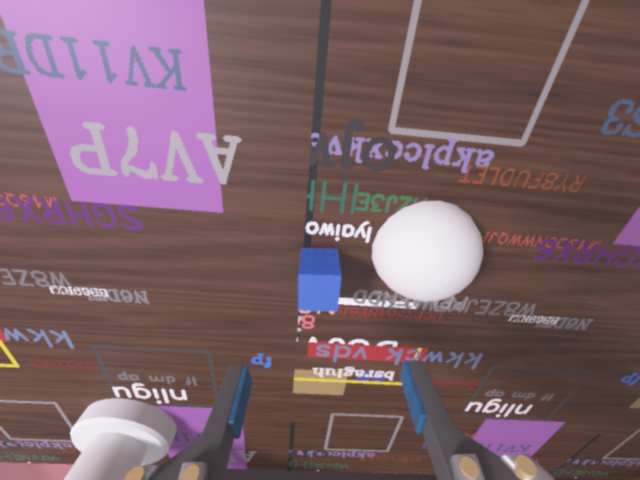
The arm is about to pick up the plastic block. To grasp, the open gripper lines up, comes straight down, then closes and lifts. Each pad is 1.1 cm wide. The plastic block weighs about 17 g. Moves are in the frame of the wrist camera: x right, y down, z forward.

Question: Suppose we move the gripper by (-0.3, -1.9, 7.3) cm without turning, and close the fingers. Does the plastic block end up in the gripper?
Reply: Yes.

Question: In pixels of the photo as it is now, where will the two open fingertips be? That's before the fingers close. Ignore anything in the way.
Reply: (275, 291) and (363, 288)

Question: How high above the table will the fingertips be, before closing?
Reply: 1.0 cm

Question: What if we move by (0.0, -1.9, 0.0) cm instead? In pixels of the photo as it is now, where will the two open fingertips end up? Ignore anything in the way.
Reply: (250, 327) and (401, 322)

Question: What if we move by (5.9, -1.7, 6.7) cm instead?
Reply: (367, 295) and (459, 292)

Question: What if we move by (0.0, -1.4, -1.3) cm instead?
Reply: (240, 354) and (413, 349)

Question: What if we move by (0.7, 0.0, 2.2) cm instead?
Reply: (278, 350) and (402, 346)

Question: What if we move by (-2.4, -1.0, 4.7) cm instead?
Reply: (230, 314) and (333, 310)

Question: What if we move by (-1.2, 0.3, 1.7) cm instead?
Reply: (234, 362) and (363, 358)

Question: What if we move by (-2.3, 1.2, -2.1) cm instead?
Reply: (162, 446) and (351, 440)

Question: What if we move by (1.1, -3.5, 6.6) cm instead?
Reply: (293, 267) and (386, 264)
